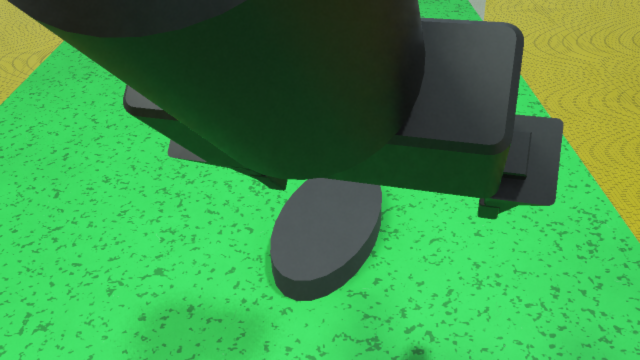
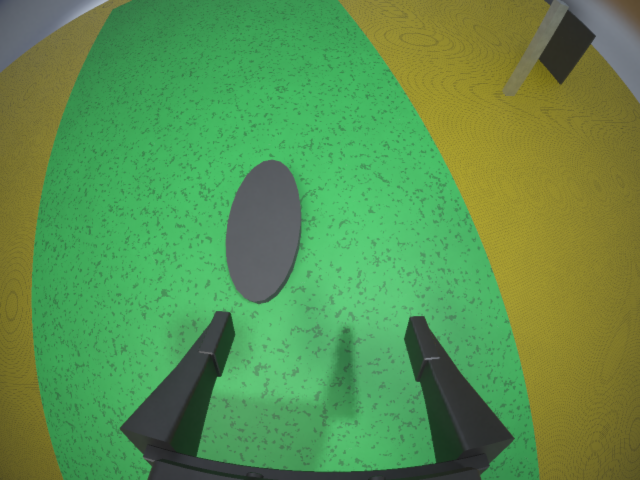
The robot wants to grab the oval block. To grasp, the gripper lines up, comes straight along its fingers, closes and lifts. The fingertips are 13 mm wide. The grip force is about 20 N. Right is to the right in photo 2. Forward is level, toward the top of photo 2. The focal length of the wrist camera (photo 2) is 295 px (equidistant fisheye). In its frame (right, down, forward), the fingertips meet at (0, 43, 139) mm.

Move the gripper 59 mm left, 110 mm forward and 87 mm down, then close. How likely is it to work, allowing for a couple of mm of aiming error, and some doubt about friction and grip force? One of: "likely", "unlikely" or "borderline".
borderline
